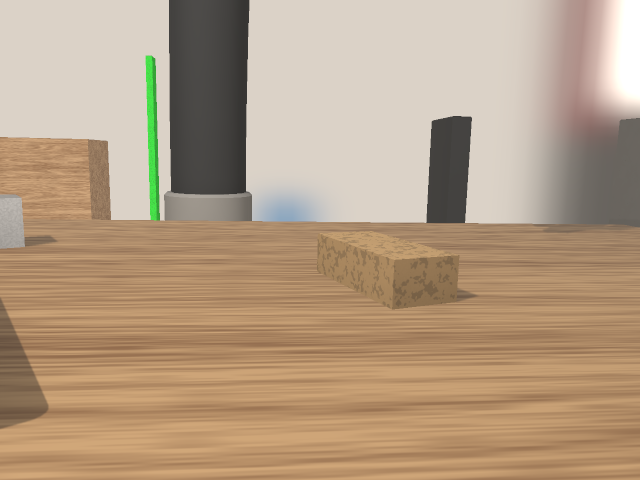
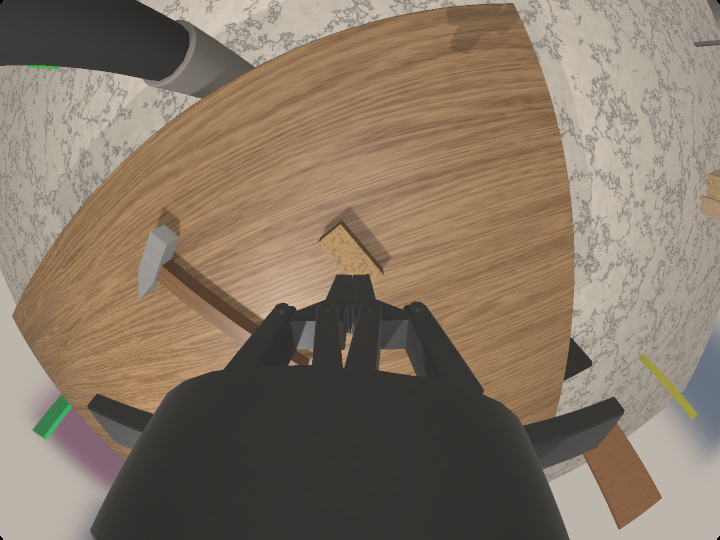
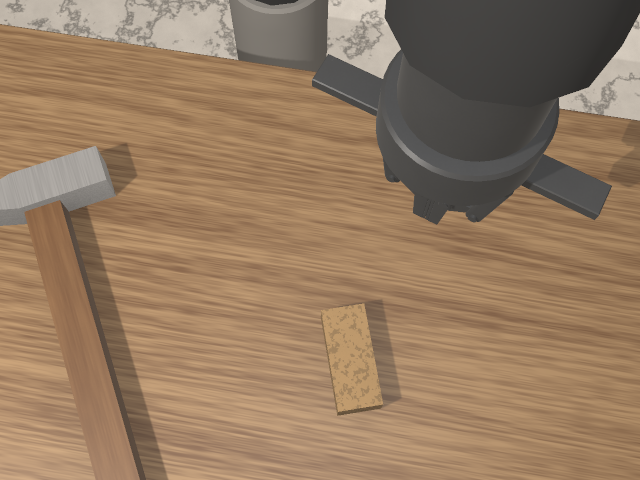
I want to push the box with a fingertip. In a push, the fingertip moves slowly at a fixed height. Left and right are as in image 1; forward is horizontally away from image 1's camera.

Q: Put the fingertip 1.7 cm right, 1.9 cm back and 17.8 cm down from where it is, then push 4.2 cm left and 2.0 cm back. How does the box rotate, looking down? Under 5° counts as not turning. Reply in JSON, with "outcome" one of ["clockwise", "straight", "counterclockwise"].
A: {"outcome": "counterclockwise"}
